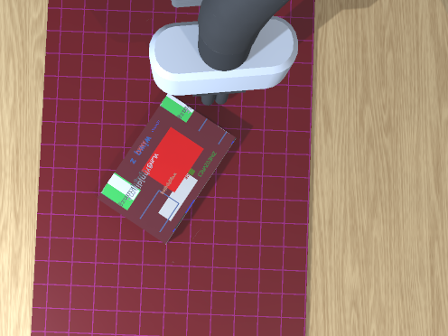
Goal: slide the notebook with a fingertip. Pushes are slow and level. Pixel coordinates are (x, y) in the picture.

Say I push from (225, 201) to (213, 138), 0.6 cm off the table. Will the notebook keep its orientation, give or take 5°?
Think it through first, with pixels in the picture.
In the picture, it goes mostly up.
The center of mass is at (166, 168).
The push's line passes right of the center of mass.
Pushing up, right of the center of mass, turns it counterclockwise.
Answer: No.
